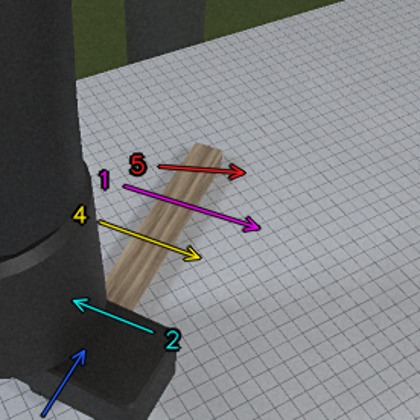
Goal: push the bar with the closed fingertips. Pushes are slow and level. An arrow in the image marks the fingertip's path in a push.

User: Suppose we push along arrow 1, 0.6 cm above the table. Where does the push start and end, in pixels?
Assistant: From (124, 186) to (257, 227)

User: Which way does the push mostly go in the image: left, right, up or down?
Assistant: right

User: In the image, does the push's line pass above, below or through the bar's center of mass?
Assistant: Above it

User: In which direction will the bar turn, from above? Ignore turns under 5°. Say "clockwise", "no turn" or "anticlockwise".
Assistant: clockwise
